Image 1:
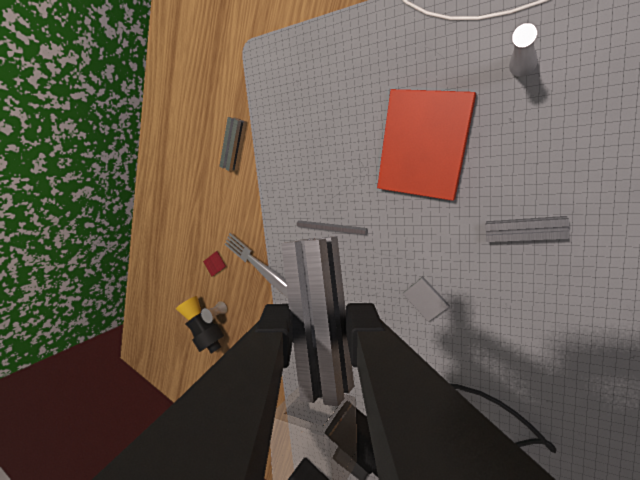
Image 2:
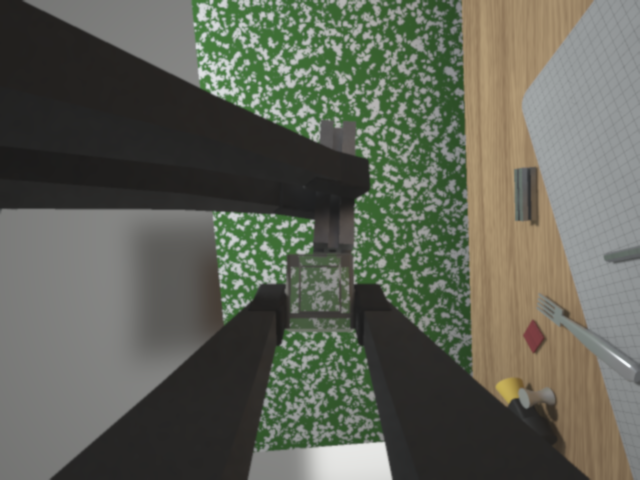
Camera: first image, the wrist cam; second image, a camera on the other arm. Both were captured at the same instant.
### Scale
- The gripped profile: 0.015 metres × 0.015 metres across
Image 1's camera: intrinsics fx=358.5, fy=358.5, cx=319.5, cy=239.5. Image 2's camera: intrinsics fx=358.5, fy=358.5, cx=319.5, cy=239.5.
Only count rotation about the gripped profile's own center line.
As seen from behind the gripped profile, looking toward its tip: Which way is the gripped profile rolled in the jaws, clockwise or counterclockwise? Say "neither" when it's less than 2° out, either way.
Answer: clockwise
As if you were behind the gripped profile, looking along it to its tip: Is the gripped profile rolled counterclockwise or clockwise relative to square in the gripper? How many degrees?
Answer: clockwise, 27.7°
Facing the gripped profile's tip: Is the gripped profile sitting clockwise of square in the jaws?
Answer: no
